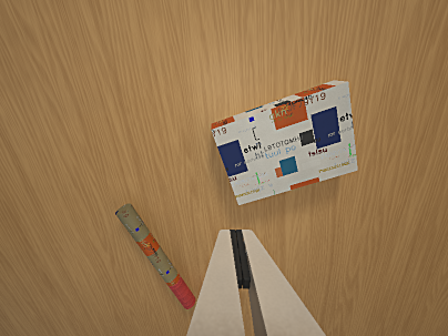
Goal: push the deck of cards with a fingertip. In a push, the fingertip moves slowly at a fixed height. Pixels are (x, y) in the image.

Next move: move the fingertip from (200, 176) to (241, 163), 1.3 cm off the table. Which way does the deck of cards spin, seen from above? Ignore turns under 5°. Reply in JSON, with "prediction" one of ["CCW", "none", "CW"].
{"prediction": "none"}
